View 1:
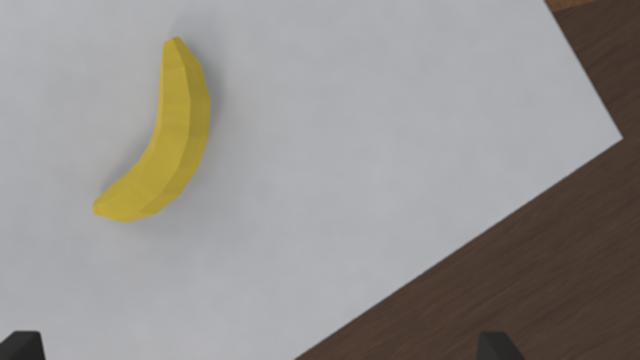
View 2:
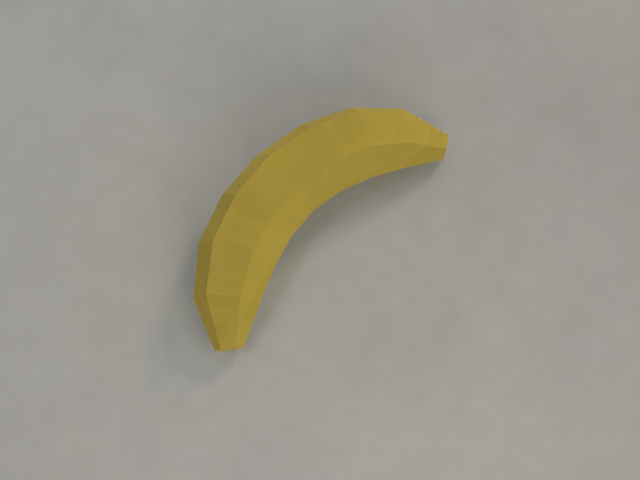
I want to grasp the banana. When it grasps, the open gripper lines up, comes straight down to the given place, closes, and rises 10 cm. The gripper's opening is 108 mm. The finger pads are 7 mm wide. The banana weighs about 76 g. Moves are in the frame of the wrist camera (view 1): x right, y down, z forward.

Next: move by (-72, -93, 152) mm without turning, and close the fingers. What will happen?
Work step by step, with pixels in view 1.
Open fingertips: (97, 97) and (268, 99)
Their height above the table: 11 mm
Way in: clear.
The fingers overlap it by 17 mm from their tips.
Width at the pads: 32 mm
Once gripped, the pads press on it about 5° from head-on.
Weight: about 76 g
Center of mass: (163, 149), 36 mm horizontally from the middle of where it's gripped
The pads can hold that.
Answer: It's held firmly, and lifts cleanly.
